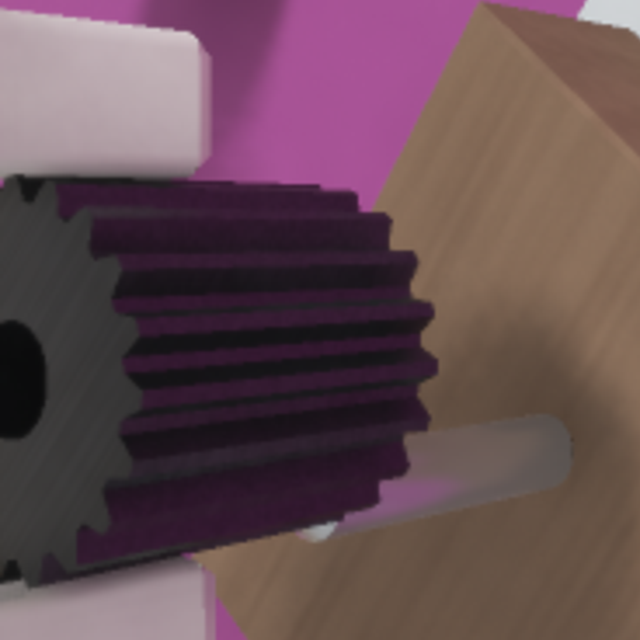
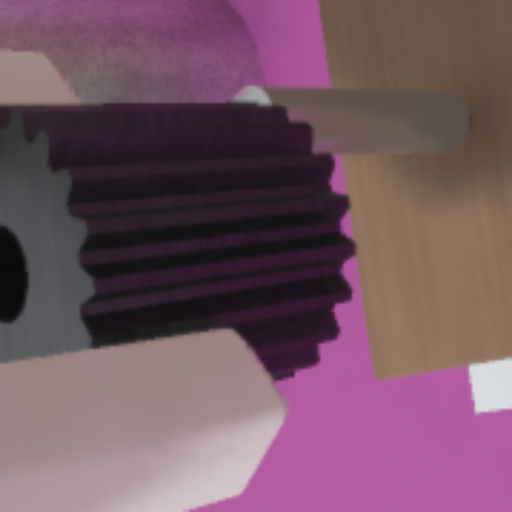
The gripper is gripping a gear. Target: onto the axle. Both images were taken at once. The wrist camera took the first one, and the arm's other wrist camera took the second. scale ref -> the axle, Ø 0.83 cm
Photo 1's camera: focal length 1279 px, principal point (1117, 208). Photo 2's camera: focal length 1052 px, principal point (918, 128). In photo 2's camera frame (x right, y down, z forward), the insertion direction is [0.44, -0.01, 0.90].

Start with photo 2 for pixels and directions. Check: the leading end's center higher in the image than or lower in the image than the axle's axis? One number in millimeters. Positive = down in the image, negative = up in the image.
+13.0
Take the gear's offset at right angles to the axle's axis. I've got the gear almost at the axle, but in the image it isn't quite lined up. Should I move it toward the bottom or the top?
top
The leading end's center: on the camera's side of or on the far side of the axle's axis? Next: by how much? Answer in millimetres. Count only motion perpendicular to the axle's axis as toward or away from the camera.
6.4 mm to the camera's side
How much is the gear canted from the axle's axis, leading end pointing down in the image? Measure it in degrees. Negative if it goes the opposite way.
-1
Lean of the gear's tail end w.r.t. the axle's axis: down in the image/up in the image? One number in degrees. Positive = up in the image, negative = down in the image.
-1
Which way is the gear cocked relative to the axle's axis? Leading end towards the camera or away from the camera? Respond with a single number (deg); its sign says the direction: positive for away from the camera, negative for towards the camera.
-1
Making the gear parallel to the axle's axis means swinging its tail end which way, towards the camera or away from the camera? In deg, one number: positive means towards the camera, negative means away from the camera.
+1
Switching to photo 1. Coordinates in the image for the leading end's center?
(317, 353)
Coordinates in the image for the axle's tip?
(296, 499)
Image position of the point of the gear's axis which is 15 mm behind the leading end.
(131, 369)
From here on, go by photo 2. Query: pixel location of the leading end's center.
(266, 240)
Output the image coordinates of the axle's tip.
(239, 122)
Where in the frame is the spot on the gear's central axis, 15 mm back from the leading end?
(106, 261)
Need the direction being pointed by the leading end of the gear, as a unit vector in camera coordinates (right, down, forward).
[0.45, -0.03, 0.89]
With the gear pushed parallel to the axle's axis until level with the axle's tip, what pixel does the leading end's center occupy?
(280, 239)
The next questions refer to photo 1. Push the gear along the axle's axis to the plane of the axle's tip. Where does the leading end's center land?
(334, 351)
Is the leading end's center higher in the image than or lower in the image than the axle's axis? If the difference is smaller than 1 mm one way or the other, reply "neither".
higher
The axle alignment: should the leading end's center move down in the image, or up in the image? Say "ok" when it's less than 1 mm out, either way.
down
